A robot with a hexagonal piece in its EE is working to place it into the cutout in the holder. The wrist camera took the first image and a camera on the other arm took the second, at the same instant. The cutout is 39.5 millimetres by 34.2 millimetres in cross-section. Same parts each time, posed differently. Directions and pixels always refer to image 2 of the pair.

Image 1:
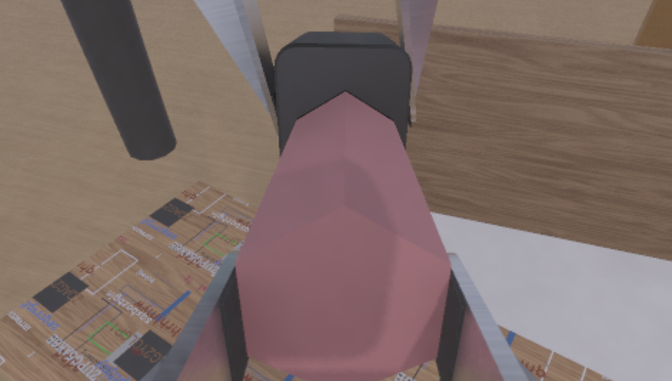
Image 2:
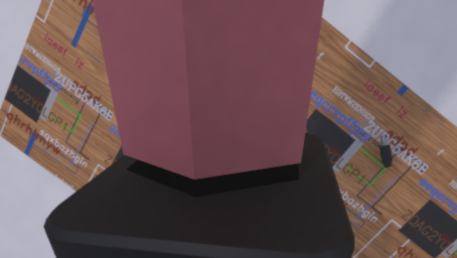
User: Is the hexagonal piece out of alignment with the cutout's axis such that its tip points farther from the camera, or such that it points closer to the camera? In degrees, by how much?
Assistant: 0°

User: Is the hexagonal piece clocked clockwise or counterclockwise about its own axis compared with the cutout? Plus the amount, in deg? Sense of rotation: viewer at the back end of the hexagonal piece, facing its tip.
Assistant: 0°

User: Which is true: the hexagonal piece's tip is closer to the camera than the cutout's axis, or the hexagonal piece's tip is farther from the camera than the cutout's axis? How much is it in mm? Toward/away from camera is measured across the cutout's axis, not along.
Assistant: 0.0 mm

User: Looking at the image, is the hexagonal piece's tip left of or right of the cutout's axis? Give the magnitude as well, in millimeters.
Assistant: 0.0 mm

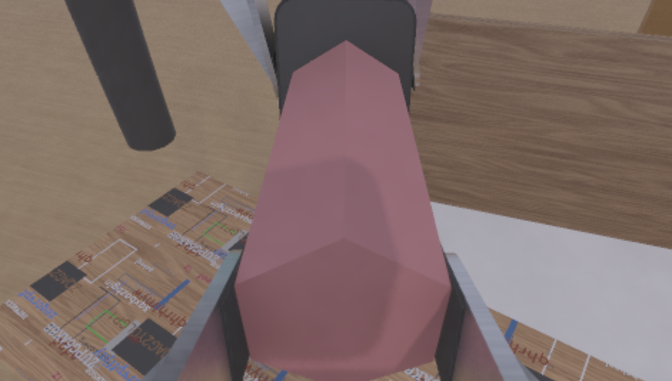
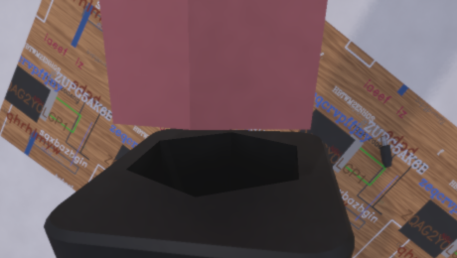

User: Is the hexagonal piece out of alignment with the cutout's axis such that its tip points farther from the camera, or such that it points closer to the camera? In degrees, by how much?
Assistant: Closer, 11°

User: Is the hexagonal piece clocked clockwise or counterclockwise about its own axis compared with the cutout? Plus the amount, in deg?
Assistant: 0°

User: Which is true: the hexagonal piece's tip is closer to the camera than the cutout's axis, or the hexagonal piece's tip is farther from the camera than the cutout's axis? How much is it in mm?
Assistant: Closer, 2.6 mm

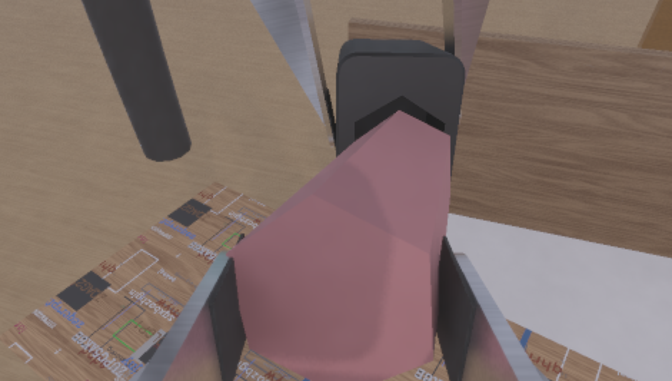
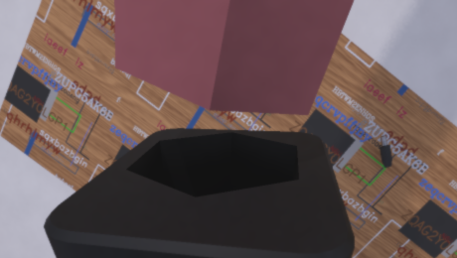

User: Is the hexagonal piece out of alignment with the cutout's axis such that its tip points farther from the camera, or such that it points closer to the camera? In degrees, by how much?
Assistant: Farther, 6°

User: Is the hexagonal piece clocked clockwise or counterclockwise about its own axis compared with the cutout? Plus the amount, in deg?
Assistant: Counterclockwise, 8°

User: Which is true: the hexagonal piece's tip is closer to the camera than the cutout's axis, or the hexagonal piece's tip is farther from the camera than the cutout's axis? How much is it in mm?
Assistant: Farther, 2.2 mm

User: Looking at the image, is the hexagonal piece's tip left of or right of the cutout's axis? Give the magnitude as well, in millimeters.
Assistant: Right, 0.3 mm

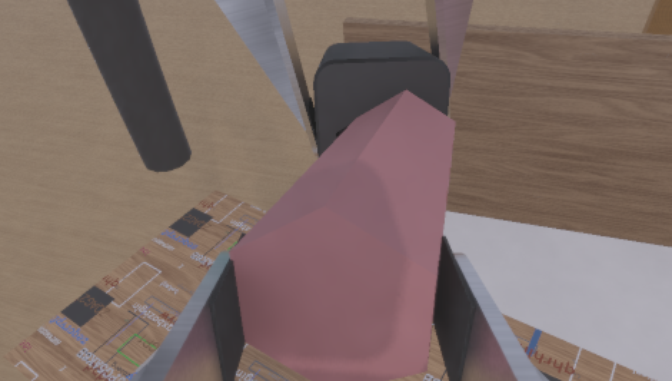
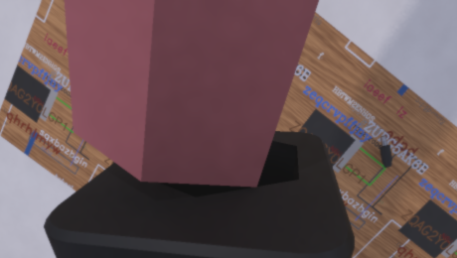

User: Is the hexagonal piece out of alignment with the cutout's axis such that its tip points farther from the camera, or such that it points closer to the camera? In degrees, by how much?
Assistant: Farther, 3°

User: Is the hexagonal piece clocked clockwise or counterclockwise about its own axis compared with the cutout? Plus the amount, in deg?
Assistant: Clockwise, 1°

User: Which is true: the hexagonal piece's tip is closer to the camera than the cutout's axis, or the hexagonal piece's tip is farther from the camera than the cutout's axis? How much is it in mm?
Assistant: Closer, 3.0 mm

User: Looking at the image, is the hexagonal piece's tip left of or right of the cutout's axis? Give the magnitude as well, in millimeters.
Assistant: Left, 7.7 mm

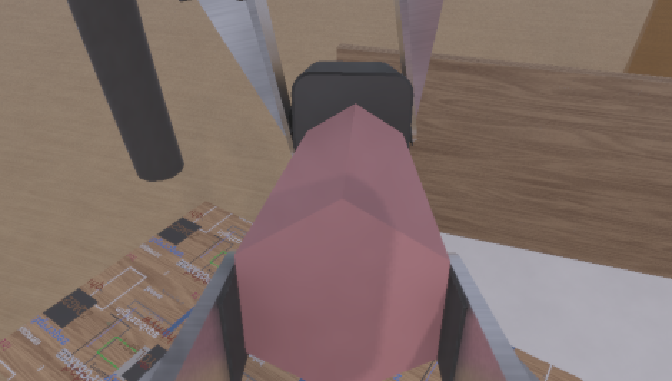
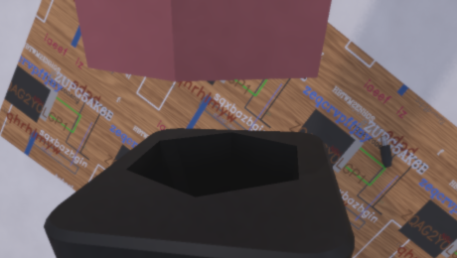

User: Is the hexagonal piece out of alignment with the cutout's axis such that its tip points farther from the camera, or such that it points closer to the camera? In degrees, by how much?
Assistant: 0°

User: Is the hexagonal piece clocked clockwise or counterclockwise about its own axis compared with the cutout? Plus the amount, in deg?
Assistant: 0°

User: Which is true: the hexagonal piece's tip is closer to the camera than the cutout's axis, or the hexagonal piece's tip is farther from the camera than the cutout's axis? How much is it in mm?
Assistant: Closer, 5.5 mm

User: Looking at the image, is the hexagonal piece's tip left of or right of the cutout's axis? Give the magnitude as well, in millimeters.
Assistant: Left, 1.0 mm
